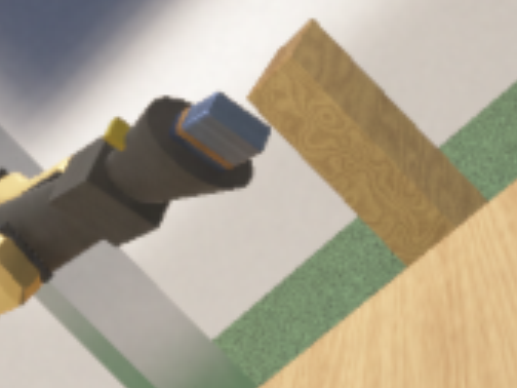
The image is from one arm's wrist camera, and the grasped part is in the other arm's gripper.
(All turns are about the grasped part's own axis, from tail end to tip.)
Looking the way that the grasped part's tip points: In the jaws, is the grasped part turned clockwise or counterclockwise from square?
clockwise
